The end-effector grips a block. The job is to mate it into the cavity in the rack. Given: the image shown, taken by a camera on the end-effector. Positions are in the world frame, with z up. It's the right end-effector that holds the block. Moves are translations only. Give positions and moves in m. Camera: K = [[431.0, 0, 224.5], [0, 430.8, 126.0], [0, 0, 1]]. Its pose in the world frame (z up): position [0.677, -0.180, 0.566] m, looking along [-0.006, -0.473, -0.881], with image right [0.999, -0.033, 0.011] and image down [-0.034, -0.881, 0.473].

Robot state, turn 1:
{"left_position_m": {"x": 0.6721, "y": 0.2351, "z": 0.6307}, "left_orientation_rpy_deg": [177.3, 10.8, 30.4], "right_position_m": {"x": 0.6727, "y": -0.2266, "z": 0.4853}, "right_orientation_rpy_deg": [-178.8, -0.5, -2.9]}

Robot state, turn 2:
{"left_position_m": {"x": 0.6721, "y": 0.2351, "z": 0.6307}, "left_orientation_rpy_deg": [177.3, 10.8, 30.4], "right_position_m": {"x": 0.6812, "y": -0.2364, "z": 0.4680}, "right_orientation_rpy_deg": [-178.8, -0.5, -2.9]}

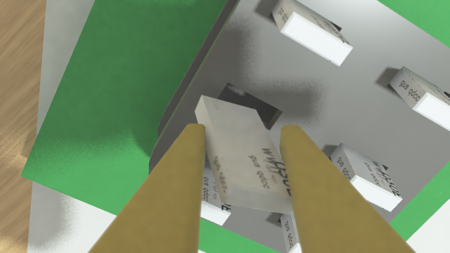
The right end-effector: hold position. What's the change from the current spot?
{"x": 0.0000, "y": 0.0000, "z": 0.0000}

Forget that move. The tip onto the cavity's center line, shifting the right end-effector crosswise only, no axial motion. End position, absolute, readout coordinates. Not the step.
{"x": 0.6883, "y": -0.2375, "z": 0.4680}
